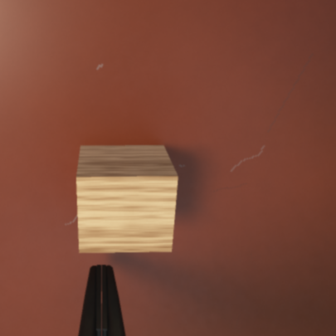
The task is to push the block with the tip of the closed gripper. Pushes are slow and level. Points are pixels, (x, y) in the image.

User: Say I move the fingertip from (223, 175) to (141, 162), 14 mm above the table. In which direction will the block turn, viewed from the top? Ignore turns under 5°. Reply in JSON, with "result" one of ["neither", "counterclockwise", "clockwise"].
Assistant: {"result": "counterclockwise"}
